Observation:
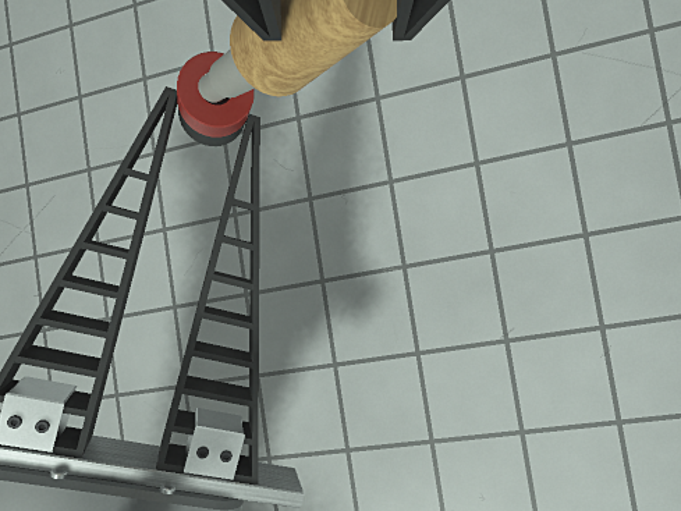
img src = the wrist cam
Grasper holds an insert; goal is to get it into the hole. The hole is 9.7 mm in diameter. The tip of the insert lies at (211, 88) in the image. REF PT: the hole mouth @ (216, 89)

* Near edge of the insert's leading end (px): (209, 101)
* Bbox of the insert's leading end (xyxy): [198, 74, 224, 101]
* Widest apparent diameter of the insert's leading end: 29 px
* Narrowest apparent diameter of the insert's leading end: 24 px
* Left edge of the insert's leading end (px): (198, 84)
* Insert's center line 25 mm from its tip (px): (242, 69)
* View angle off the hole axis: 16.1°
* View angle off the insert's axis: 23.1°
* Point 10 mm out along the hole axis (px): (217, 79)
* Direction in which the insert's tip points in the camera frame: [-0.55, -0.06, 0.83]
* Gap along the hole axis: 1.3 mm
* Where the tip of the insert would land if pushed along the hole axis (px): (211, 89)
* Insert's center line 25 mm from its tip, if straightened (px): (215, 61)

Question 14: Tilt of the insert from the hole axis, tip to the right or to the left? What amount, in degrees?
16.8° left

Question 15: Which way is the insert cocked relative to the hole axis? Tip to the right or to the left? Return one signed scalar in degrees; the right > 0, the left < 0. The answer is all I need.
-16.8
